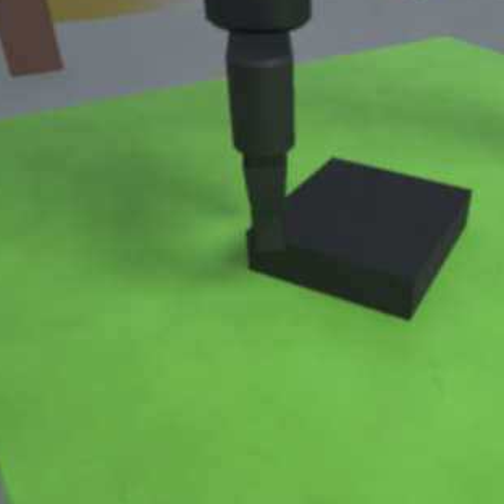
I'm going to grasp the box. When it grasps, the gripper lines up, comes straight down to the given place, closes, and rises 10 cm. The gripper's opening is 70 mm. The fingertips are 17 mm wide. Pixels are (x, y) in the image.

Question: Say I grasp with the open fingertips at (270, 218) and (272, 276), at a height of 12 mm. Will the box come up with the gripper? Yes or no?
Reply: No
